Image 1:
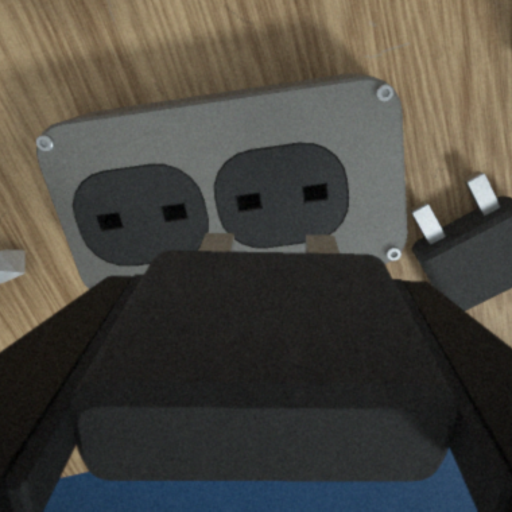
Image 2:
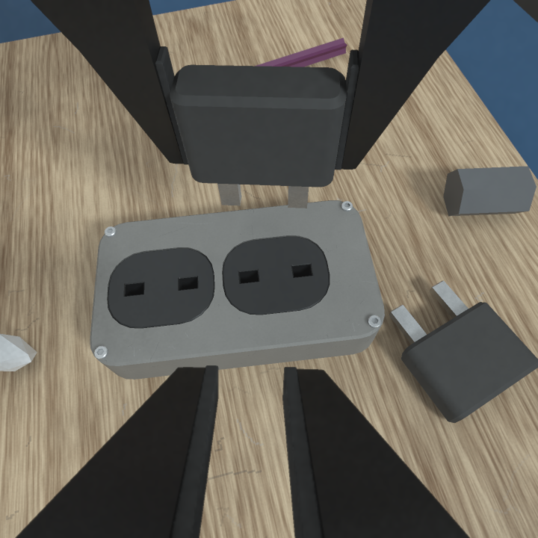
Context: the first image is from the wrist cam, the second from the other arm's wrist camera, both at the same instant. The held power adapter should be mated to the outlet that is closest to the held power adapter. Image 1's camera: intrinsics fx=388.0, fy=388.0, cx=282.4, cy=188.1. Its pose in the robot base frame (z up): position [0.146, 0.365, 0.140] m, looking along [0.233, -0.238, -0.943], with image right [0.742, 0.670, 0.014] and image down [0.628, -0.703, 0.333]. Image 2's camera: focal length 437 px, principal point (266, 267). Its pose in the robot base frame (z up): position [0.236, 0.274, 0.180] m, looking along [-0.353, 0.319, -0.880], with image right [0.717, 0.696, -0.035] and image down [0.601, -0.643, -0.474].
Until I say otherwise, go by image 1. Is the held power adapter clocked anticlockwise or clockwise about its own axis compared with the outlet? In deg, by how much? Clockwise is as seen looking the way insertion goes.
clockwise, 10.0 deg
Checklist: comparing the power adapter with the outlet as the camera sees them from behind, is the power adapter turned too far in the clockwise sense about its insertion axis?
Yes
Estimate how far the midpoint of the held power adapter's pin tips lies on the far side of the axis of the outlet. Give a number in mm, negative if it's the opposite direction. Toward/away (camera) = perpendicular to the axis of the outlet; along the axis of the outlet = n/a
-5
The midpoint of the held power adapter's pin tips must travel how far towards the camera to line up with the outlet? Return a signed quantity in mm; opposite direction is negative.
-5
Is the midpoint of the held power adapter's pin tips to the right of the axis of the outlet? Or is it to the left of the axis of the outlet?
left
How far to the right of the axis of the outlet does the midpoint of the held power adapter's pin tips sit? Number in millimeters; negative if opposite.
-3
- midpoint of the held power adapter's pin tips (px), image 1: (270, 241)
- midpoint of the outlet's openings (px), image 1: (281, 197)
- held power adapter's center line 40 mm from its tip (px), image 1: (266, 387)
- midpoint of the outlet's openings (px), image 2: (275, 273)
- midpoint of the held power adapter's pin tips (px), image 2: (264, 202)
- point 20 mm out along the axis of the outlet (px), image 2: (274, 248)
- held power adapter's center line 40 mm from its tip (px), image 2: (259, 107)
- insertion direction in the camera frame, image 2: [0.04, 0.47, 0.88]
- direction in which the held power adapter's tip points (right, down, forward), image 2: [0.03, 0.48, 0.88]
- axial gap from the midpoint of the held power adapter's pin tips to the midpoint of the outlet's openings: 41 mm
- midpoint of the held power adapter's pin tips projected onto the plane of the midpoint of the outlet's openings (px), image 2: (268, 262)
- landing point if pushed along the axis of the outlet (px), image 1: (272, 182)
